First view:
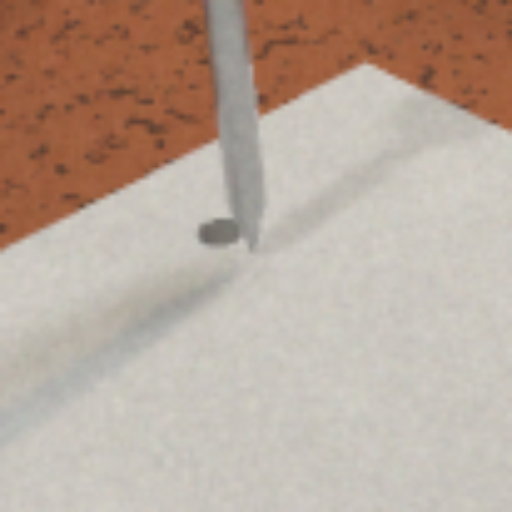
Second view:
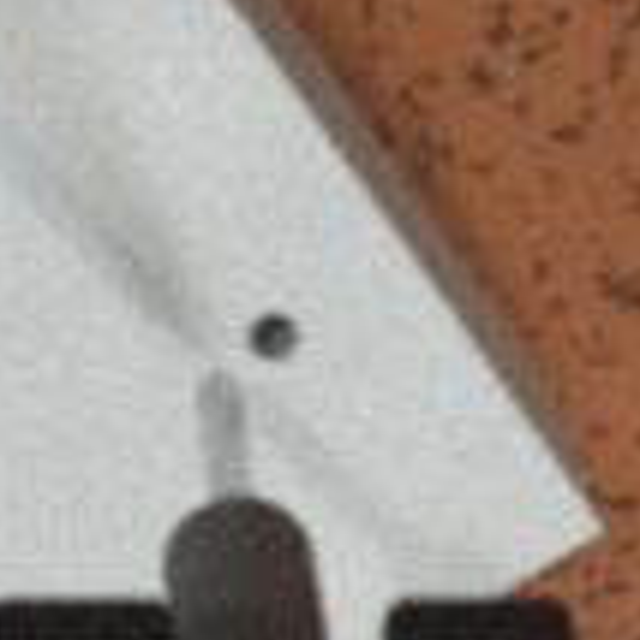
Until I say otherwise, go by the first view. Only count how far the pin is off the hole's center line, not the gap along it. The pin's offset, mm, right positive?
3 mm

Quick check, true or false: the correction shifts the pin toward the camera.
False

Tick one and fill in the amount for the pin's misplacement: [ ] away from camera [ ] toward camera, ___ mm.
Toward camera, 5 mm
